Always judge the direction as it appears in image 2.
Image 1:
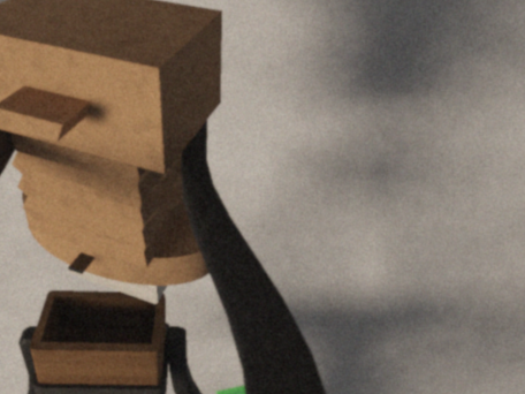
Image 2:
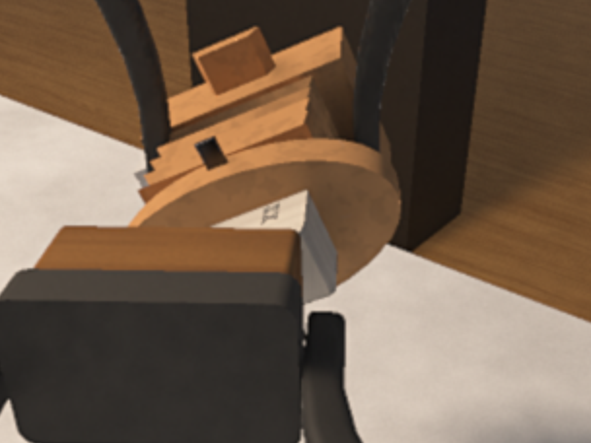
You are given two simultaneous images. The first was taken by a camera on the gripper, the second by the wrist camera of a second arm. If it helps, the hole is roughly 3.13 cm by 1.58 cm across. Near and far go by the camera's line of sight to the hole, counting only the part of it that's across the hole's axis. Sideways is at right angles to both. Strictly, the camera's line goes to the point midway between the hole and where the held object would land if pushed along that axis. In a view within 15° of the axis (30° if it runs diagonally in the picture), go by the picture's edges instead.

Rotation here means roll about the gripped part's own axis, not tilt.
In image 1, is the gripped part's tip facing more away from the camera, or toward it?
Away
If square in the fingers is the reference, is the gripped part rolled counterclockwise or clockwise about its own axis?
Counterclockwise
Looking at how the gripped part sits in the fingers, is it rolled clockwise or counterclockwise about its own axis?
Counterclockwise
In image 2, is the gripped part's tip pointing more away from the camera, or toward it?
Toward
